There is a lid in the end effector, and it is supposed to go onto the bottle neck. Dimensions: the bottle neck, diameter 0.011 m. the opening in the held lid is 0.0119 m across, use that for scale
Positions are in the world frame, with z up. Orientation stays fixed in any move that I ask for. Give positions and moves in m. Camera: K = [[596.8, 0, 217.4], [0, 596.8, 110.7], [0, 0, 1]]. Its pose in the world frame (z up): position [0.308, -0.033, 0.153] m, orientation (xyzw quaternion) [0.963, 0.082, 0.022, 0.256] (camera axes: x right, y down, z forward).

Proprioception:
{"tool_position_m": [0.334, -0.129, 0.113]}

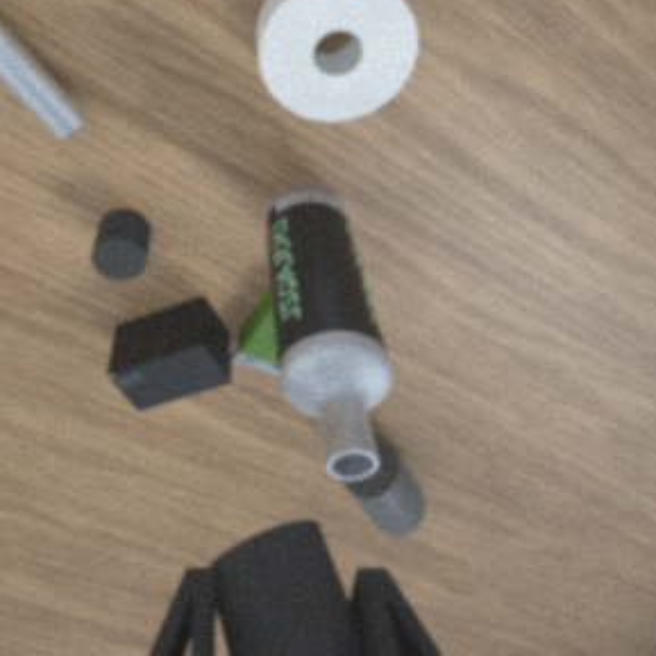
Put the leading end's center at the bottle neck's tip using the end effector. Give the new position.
[0.360, -0.153, 0.085]
